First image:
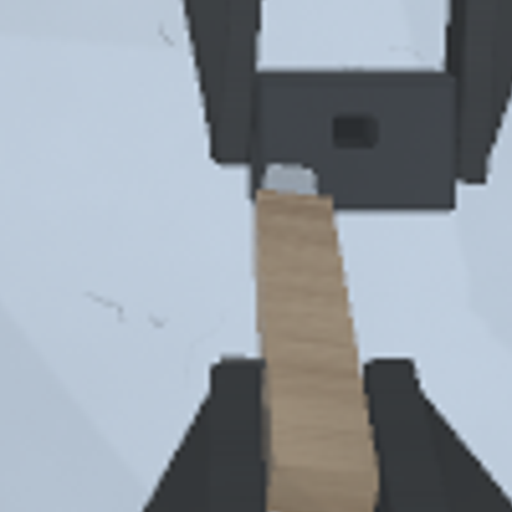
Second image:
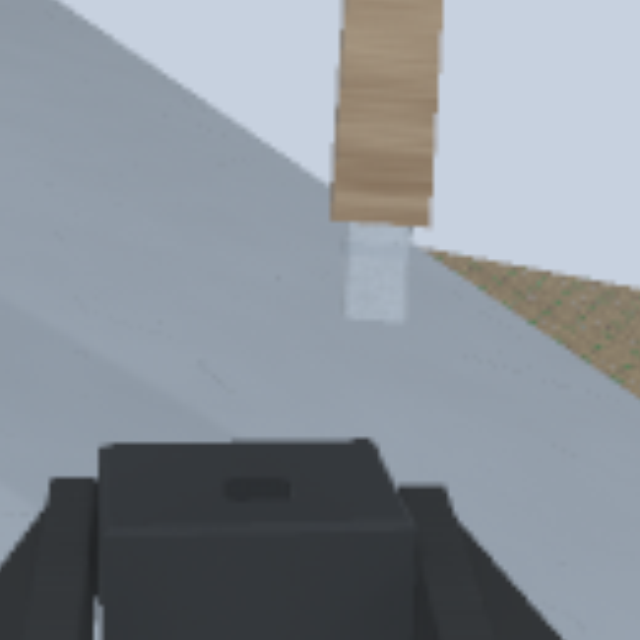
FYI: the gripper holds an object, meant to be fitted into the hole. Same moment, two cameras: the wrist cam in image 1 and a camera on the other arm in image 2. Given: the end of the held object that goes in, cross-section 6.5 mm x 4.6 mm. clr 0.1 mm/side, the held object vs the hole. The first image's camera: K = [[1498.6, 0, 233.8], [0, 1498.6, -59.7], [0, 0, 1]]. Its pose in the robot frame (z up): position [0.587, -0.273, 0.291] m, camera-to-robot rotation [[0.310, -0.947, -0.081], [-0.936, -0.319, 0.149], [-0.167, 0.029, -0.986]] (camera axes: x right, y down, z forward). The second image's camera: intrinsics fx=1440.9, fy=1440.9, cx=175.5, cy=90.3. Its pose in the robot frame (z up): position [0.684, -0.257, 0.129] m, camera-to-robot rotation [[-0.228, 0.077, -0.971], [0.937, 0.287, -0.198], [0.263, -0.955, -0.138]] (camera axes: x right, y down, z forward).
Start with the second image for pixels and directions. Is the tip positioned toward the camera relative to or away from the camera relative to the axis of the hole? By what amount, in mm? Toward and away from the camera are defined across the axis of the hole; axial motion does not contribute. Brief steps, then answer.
The second image: tip at [372, 318], hole at [257, 489]
The first image: tip at [288, 181], hole at [355, 131]
Let g be the gap along the axis, d the offset away from the second image's camera, and s the offset to the right in the second image
s ≈ 10.8 mm
In the second image it looks 16.8 mm out along the axis: 0.9 g + 0.43 d - 0.02 s = 16.8
In the first image it looks 10.8 mm across the axis (down is positive): 0.88 d + 0.48 s = 10.8
Solving: g = 15.9 mm, d = 6.4 mm
Answer: away, 6.4 mm

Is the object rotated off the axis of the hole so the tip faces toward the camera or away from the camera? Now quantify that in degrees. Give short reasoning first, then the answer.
If it were straight, the object would be seen about 71° from end-on
It's seen about 85° from end-on
Its back end leans 85 - 71 = 14° away from the camera, so its tip points toward the camera
Answer: toward, 14°

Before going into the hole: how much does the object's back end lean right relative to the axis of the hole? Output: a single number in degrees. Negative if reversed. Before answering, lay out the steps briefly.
Tip at [372, 318]
20 mm back along its center line: [385, 117]
If it were straight, that would be at [379, 121]
The difference has a component of 7.6 px right
At about 10.25 px/mm, that's 7.6 / 10.25 = 0.7 mm
Its back end leans asin(0.7 / 20) = 2° that way, so its tip points left
Answer: +2
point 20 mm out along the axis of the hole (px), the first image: [381, 153]
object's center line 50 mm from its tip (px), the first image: [309, 379]
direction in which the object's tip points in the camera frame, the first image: [-0.01, -0.25, 0.97]
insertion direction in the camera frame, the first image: [-0.09, -0.01, 1.00]
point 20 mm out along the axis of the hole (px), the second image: [261, 293]
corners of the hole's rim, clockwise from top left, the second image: [220, 478], [287, 477], [295, 499], [225, 501]
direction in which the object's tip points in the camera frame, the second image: [-0.07, 1.00, -0.06]
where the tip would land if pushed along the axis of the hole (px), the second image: [367, 467]
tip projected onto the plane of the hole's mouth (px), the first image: [274, 162]

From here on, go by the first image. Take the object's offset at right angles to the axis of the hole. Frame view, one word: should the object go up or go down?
up

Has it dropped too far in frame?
Yes
